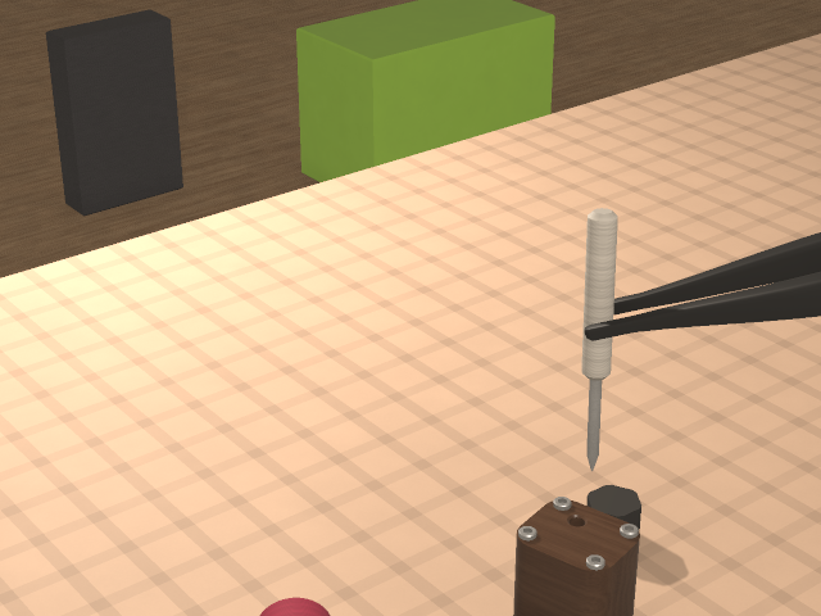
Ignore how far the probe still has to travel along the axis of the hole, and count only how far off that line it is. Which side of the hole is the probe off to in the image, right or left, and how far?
Right, 4.4 mm
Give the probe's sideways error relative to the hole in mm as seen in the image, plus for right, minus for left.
+4.4 mm
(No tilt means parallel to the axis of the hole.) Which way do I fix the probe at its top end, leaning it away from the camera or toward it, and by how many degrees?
Toward the camera, 6°
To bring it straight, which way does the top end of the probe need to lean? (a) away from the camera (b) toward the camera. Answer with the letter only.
b
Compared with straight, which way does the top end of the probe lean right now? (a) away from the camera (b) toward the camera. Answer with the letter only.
a
